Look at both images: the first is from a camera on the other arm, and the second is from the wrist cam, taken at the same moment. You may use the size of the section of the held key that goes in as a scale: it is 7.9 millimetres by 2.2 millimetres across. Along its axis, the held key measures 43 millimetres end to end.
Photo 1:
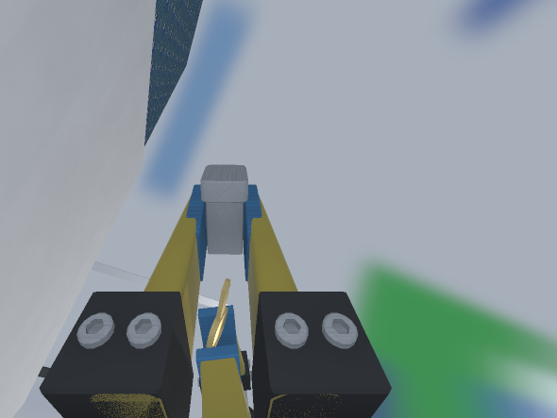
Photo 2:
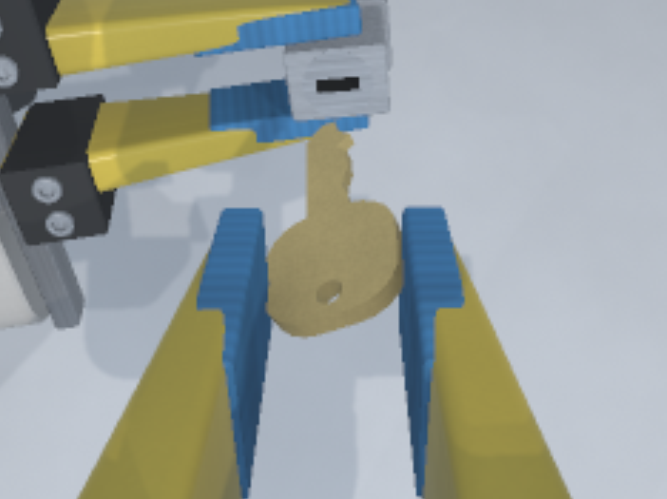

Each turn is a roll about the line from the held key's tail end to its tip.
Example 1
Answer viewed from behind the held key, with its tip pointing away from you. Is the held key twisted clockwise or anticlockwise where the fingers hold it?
anticlockwise
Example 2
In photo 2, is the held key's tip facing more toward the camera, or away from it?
away
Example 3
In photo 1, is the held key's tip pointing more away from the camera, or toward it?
toward
